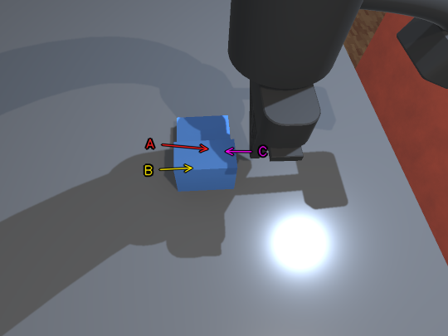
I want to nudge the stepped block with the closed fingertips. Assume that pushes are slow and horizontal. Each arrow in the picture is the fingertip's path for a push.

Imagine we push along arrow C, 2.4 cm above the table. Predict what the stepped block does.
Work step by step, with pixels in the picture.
The push goes from (251, 151) to (226, 151).
In the picture, it goes mostly left.
The center of mass is at (204, 155).
The push's line passes through the center of mass.
Pushing left, through the center of mass, slides it with almost no turn.
Answer: It slides along with almost no turn.
